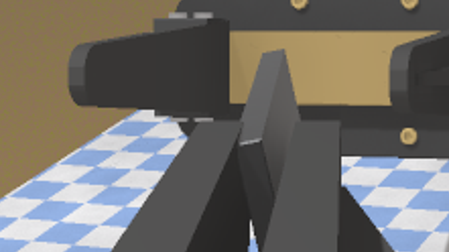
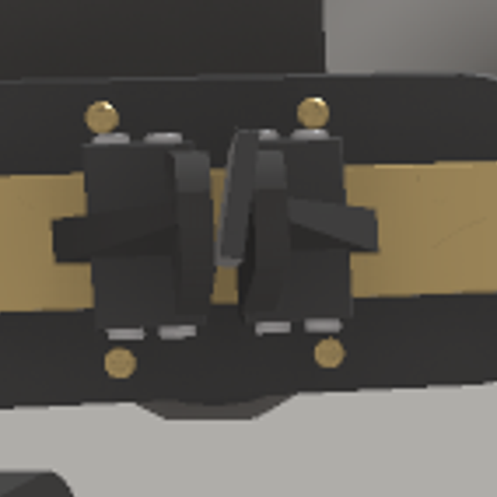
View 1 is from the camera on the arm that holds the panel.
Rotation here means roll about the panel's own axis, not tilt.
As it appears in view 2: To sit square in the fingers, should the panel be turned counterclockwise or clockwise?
counterclockwise
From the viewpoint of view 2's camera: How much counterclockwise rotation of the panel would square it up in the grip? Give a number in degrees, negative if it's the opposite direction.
11.6
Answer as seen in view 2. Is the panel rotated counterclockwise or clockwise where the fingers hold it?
clockwise
